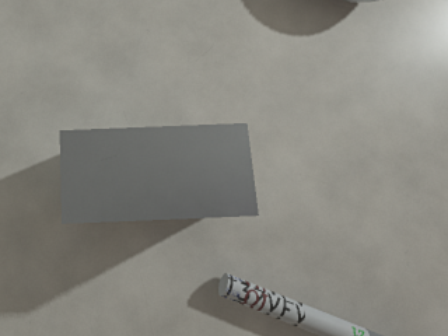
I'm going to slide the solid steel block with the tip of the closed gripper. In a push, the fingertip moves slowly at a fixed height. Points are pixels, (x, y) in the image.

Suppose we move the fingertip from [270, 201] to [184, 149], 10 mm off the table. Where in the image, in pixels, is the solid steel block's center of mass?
[146, 177]

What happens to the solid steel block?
It slides, and turns counterclockwise by about 20° (seen from above).
